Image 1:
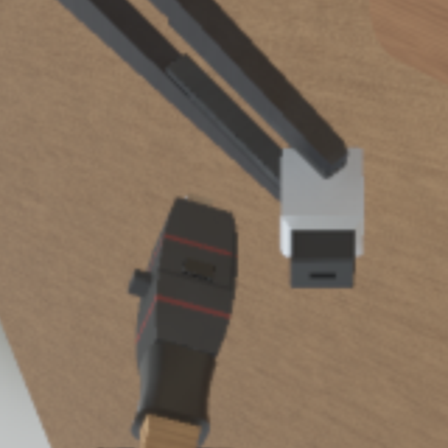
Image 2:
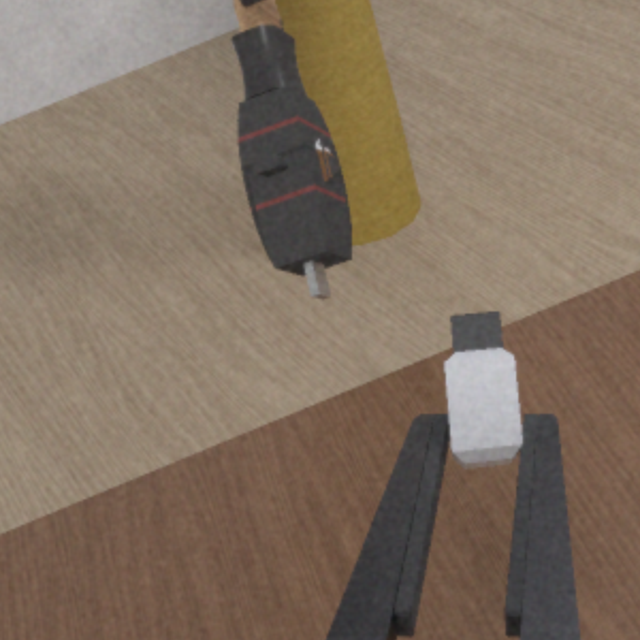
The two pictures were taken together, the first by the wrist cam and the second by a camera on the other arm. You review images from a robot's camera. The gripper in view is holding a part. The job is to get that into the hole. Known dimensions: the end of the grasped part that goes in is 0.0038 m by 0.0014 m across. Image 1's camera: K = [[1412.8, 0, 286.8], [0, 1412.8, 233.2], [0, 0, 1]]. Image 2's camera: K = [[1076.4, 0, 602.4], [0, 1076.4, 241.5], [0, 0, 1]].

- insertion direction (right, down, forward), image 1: [0.01, -0.81, 0.58]
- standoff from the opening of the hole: 1.6 mm
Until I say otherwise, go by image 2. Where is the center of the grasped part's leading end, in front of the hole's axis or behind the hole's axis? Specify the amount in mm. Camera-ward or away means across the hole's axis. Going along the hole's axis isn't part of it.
in front, 17.5 mm
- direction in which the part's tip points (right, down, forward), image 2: [0.27, 0.94, -0.22]
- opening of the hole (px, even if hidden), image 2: (474, 319)
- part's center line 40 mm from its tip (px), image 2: (267, 55)
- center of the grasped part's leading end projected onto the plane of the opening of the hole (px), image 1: (199, 190)
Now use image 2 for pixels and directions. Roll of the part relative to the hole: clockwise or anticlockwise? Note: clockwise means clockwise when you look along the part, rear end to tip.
clockwise
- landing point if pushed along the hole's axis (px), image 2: (321, 307)
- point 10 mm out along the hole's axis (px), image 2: (469, 262)
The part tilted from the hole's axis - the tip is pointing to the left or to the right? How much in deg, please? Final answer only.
right, 9.0 degrees
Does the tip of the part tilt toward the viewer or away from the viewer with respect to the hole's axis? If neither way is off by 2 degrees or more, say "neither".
neither
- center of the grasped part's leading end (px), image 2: (321, 296)
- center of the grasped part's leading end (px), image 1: (199, 198)
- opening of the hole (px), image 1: (322, 275)
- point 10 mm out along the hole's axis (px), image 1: (322, 327)
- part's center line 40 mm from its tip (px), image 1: (172, 412)
